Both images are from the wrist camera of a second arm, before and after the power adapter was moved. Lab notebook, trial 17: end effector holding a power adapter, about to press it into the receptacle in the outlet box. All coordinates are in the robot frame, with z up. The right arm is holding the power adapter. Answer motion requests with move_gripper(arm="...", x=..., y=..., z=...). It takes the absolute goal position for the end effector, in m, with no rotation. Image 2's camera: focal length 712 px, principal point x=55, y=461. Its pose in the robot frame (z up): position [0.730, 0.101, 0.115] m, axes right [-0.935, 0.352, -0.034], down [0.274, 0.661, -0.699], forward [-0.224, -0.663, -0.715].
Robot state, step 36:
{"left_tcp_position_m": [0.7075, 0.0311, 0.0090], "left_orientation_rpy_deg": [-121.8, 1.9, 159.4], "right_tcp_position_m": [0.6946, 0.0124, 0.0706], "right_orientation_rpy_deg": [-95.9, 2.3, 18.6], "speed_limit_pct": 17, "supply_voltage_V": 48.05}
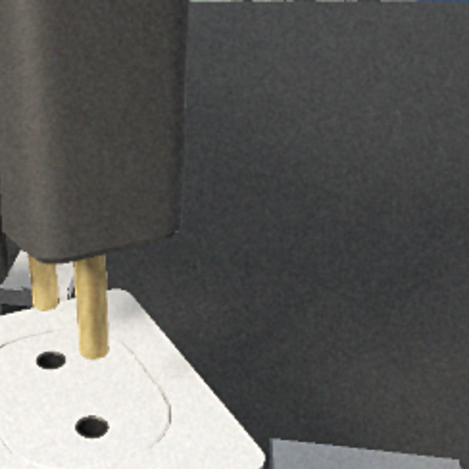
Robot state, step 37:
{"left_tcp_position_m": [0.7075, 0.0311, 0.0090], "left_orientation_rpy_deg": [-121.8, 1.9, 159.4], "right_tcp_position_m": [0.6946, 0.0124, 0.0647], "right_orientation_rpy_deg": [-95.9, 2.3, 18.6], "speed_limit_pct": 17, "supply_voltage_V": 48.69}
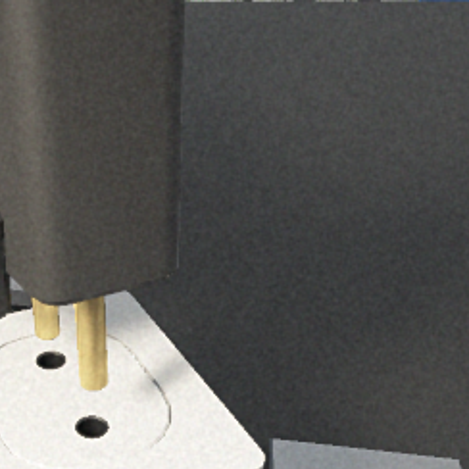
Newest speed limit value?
17%

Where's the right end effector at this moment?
[0.6946, 0.0124, 0.0647]
